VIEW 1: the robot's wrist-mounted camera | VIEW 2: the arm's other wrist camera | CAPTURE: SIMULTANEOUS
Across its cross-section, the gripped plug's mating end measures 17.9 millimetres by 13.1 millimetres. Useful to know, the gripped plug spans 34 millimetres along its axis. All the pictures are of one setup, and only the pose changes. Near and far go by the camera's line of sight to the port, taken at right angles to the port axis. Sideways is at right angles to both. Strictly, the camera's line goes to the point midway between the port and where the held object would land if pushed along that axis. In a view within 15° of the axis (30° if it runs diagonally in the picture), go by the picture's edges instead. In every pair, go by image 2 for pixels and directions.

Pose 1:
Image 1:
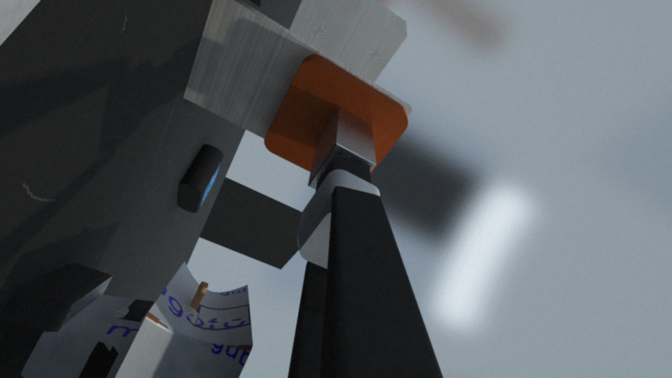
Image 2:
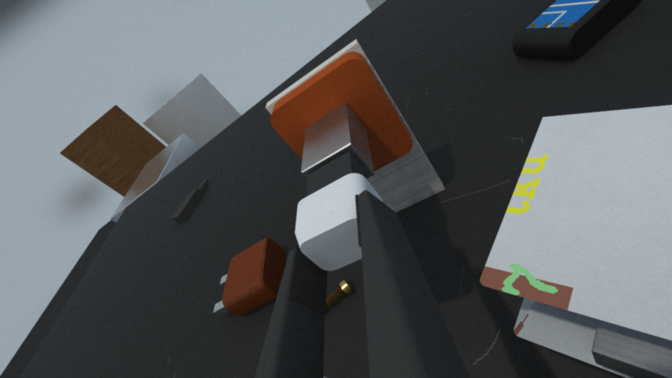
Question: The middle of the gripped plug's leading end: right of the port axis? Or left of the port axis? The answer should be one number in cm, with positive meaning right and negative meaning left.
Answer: 0.00
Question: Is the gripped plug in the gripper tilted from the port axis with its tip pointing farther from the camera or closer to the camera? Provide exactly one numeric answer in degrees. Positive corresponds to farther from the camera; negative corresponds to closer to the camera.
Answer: 0
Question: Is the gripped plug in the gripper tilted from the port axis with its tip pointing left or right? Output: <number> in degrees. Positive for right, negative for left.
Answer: 0
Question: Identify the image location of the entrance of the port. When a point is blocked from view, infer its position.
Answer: x=338, y=173
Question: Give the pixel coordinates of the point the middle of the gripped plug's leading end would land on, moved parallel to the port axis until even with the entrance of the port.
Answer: x=338, y=173

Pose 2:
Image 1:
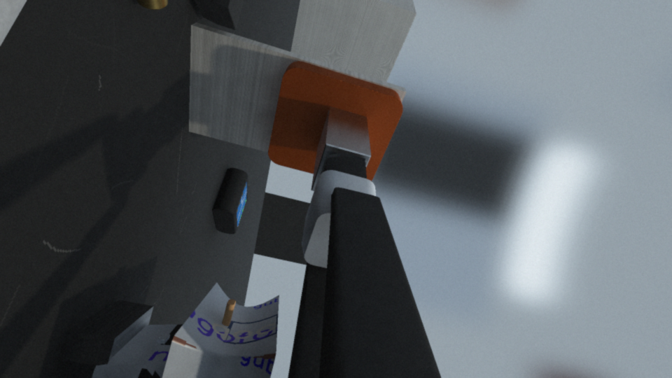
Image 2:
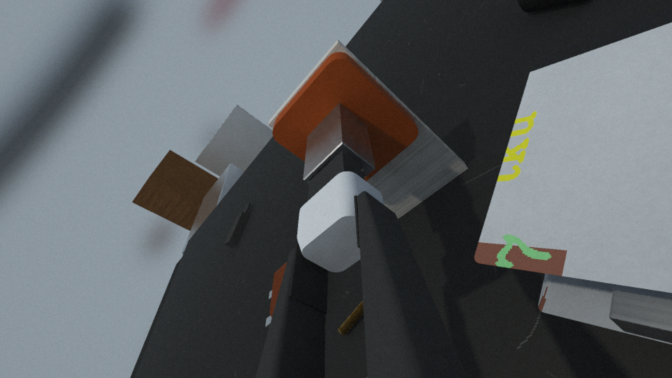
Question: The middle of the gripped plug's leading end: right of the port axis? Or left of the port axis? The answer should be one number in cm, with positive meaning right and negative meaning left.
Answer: -0.01
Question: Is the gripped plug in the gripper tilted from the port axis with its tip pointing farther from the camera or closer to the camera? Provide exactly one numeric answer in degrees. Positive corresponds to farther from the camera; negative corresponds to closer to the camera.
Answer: 0
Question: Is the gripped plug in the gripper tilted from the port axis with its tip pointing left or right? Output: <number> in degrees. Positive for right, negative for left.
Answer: 0
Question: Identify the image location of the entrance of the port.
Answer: x=339, y=174
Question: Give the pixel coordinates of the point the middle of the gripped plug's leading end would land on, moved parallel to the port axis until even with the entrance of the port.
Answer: x=338, y=174

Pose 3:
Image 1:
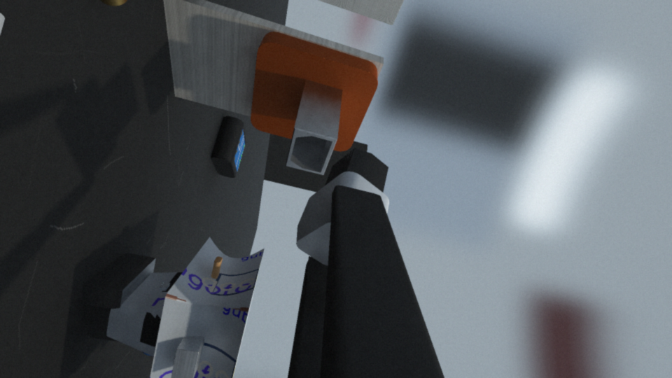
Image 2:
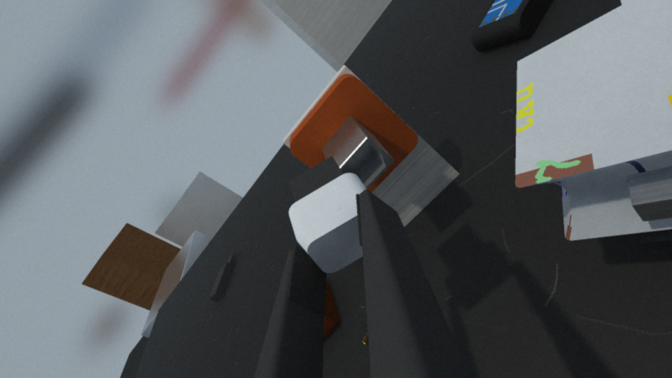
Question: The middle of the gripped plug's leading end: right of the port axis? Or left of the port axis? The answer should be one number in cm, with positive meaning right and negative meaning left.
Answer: -1.79
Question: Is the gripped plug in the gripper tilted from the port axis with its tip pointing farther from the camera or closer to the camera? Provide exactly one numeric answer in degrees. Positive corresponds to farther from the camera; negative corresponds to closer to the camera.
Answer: -9
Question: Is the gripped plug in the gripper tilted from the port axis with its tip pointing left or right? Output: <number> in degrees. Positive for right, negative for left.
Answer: -5
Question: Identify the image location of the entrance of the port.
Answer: x=363, y=168
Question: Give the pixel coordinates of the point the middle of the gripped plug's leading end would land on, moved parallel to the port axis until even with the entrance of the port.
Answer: x=314, y=167

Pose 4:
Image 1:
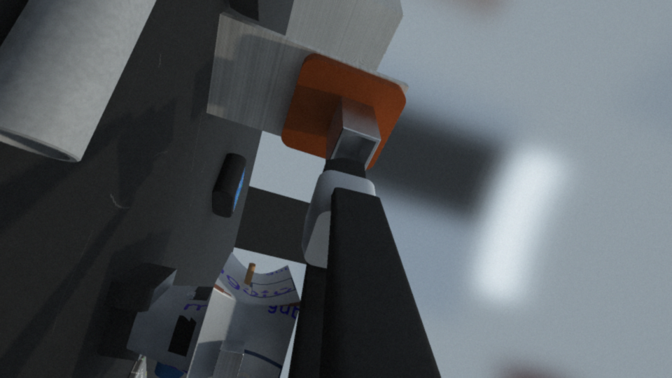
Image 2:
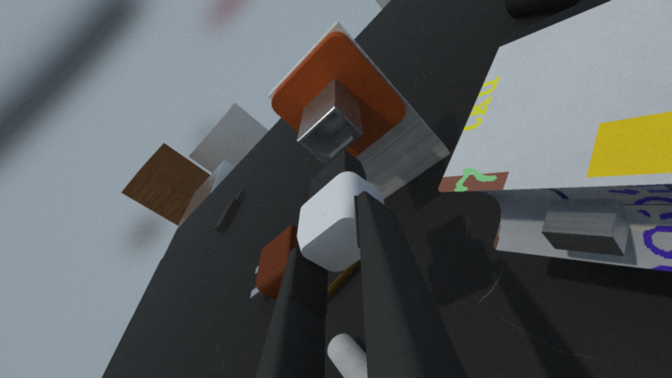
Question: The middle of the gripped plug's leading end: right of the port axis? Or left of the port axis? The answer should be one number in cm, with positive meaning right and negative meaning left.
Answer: 0.43
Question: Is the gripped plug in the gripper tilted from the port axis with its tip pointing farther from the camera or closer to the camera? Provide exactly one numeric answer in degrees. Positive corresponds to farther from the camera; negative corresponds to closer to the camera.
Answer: -3
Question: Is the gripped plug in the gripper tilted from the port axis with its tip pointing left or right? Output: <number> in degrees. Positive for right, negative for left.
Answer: 0
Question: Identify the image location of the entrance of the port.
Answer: x=329, y=138
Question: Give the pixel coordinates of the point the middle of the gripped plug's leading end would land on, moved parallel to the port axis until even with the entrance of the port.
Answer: x=340, y=147

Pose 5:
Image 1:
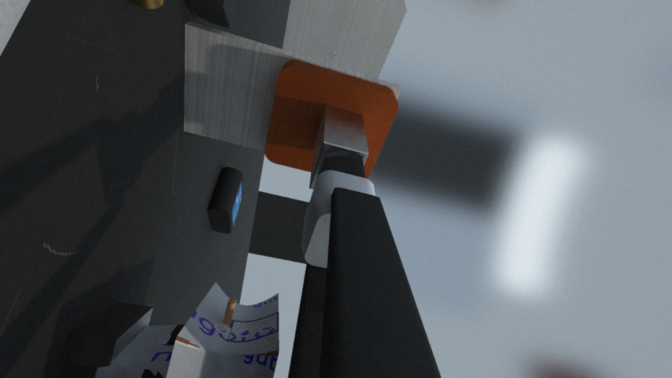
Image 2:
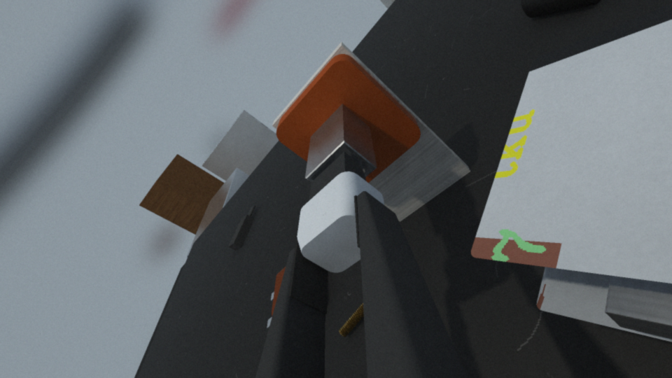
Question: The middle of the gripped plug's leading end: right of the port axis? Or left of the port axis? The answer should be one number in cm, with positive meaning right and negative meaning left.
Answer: 0.00
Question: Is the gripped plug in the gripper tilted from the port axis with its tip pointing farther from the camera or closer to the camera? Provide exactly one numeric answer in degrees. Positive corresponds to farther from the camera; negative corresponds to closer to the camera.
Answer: 0
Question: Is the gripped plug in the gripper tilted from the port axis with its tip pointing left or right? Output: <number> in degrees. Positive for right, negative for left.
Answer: 0
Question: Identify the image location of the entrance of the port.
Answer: x=340, y=173
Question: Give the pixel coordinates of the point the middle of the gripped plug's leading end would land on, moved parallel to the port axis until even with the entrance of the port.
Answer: x=340, y=173

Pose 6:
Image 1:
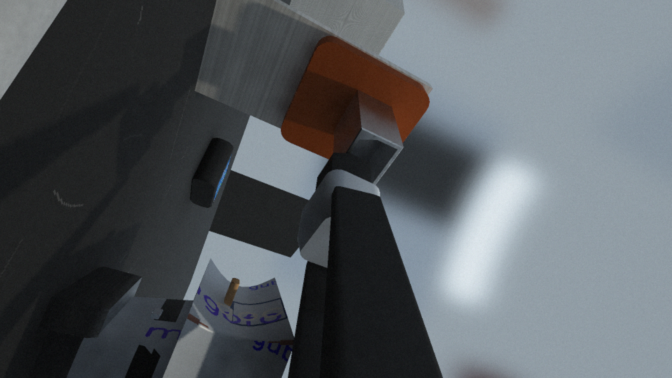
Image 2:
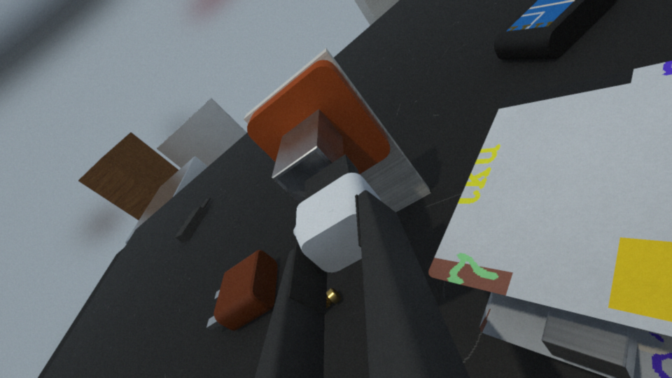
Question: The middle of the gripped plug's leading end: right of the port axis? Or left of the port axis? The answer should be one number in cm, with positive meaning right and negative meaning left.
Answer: 0.99
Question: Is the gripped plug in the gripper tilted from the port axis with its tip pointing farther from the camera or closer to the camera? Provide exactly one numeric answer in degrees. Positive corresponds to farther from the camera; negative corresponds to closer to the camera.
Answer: 2
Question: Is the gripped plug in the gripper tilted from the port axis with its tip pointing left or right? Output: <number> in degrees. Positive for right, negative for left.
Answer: -3
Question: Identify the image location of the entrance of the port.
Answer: x=308, y=178
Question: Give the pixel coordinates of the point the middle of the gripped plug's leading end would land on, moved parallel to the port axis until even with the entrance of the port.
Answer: x=335, y=178
